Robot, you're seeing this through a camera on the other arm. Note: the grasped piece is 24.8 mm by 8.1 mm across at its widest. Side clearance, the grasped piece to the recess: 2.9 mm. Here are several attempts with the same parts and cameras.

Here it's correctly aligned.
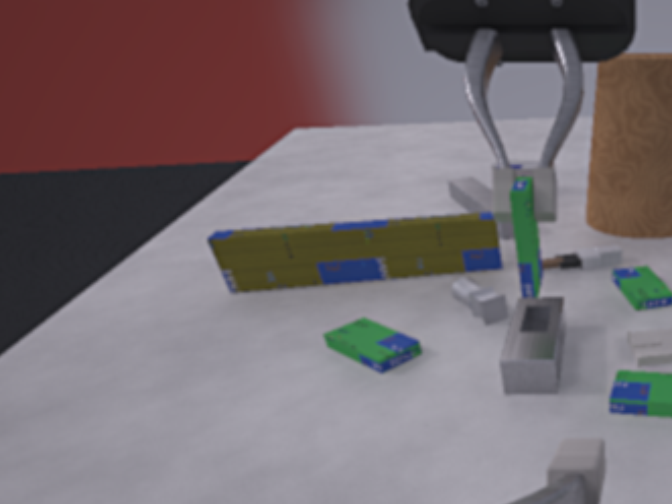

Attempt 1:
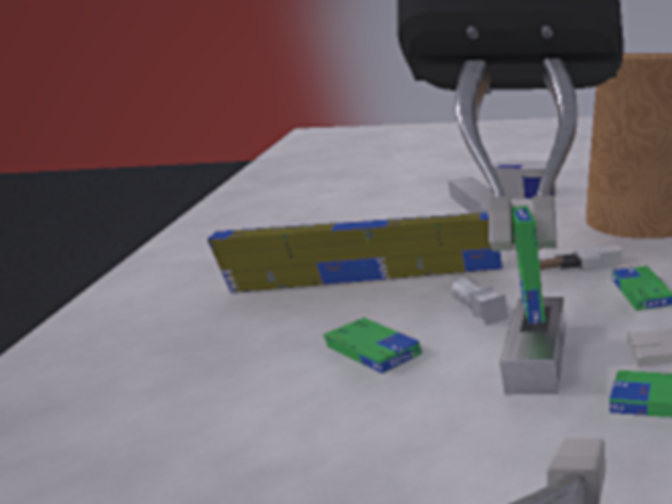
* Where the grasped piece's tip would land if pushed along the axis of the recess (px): (534, 321)

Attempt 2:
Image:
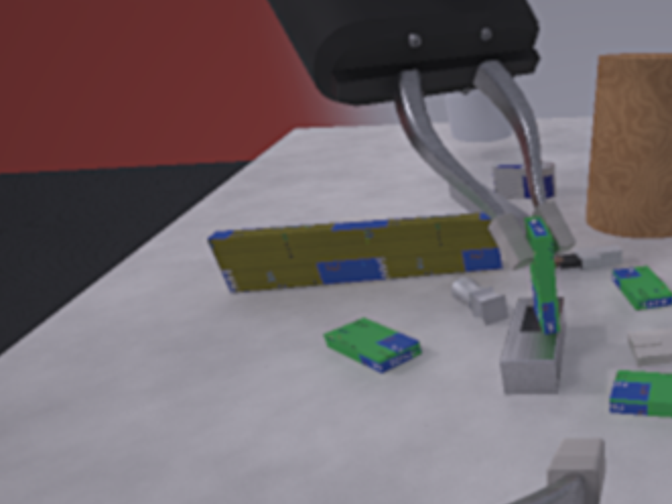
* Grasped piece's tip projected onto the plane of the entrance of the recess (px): (547, 323)

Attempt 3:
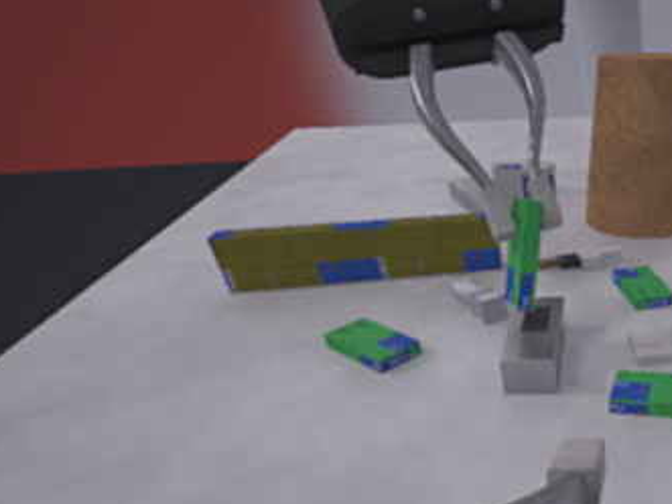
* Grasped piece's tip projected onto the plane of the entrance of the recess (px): (521, 326)
